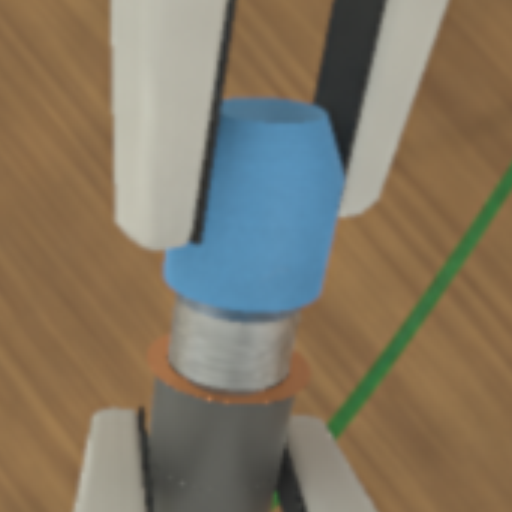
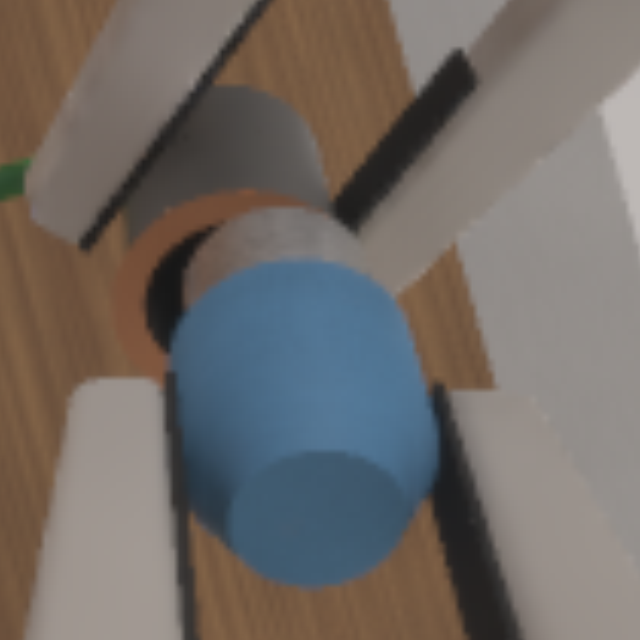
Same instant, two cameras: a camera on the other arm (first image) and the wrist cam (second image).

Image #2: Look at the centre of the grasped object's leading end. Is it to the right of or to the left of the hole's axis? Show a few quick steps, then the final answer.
Tip at (273, 273), hole at (237, 302)
Gap along the axis ≈ 0.2 mm
Pushed straight in, it lands at (273, 272)
Its miss has a component of 39.9 px right
Scale that way ≈ 11.57 px/mm
Offset = 39.9 / 11.57 = 3.4 mm
Final answer: Right
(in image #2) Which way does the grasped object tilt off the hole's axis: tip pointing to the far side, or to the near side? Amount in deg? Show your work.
If it were straight, the grasped object would be seen about 31° from end-on
It's seen about 31° from end-on
Its back end leans 31 - 31 = 0°
Final answer: 0 degrees
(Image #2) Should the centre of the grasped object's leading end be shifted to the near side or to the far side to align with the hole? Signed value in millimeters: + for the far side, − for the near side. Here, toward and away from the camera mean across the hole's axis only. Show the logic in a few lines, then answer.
Image #2: tip at (273, 273), hole at (237, 302)
Image #1: tip at (225, 375), hole at (227, 362)
Let g be the gap along the axis, d the offset away from image #2's camera, and s the offset to the right in image #2
s ≈ 3.4 mm
In image #2 it looks -2.0 mm out along the axis: 0.53 g + 0.85 d - 0.02 s = -2.0
In image #1 it looks -1.8 mm out along the axis: 0.89 g + 0.26 d - 0.38 s = -1.8
Solving: g = 0.1 mm, d = -2.3 mm
Final answer: +2.3
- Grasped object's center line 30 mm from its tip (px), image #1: (262, 150)
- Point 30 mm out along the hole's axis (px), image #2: (267, 512)
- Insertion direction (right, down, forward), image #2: [0.07, -0.60, 0.80]
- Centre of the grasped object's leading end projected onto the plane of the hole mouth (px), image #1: (225, 376)
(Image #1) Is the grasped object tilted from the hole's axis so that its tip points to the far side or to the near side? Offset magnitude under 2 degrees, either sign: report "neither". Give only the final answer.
neither
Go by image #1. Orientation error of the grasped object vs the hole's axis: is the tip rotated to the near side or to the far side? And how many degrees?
0 degrees
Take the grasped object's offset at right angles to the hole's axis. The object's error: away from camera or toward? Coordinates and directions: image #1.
Toward the camera.
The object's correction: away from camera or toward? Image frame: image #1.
Away from the camera.
